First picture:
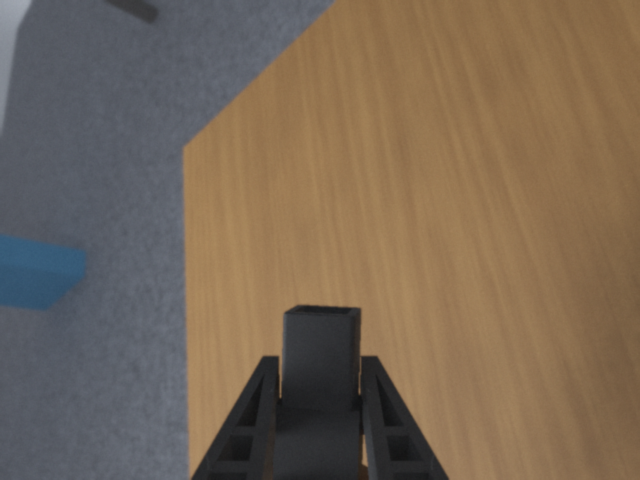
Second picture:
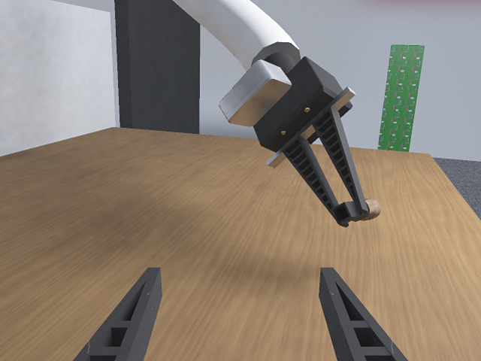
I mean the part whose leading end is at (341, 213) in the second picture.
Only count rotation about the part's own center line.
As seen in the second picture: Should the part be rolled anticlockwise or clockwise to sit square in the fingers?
anticlockwise
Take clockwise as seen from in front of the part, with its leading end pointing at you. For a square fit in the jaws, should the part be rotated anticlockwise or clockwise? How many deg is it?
anticlockwise, 10°
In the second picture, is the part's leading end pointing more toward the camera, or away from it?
toward
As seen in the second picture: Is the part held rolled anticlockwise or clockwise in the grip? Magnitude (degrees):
clockwise, 10°
